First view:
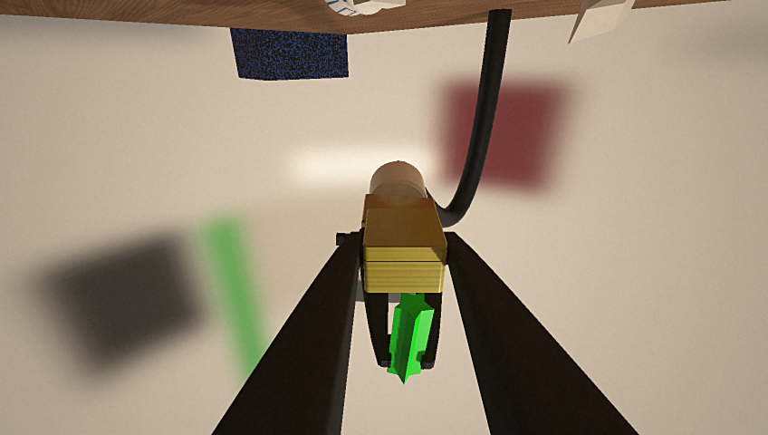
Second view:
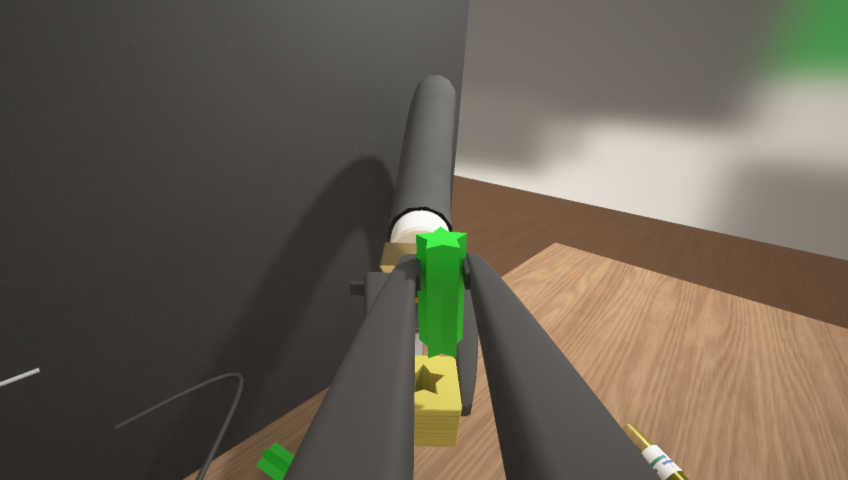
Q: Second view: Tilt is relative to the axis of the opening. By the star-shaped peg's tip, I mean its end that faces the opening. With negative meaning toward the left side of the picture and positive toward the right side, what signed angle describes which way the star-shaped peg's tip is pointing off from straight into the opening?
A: +4°
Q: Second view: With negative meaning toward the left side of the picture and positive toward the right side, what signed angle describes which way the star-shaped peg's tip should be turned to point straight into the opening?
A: -4°
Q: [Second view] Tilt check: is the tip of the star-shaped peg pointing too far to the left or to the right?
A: right
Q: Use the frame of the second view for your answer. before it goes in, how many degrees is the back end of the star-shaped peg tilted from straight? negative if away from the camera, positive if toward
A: +5°
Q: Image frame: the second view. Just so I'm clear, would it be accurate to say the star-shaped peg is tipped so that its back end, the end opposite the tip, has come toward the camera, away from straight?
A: Yes
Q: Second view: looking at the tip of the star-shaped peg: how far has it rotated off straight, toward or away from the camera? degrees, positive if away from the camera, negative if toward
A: +5°
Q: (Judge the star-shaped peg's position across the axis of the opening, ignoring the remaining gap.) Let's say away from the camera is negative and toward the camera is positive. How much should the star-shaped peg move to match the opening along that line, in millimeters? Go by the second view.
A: -1.4 mm
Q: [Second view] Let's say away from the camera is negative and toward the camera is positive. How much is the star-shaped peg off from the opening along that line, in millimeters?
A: +1.4 mm
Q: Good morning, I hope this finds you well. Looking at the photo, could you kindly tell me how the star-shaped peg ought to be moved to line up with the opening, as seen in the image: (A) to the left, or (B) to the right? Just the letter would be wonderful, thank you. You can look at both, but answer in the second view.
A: A
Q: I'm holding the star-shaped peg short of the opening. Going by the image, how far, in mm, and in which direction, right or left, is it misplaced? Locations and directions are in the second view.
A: 6.8 mm, right
